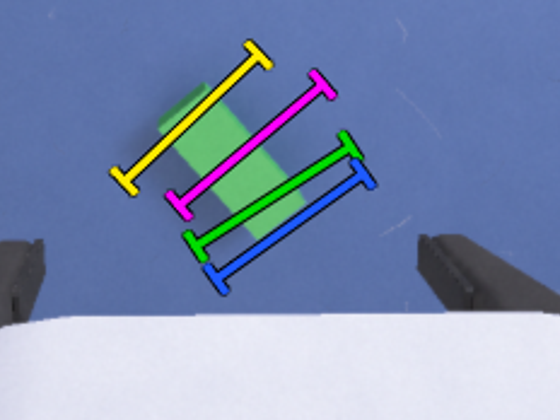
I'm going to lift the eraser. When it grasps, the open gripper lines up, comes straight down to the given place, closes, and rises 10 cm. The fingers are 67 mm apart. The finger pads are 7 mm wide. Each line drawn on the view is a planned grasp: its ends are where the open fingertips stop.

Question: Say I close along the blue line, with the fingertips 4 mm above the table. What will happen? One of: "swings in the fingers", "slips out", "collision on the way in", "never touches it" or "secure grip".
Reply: never touches it
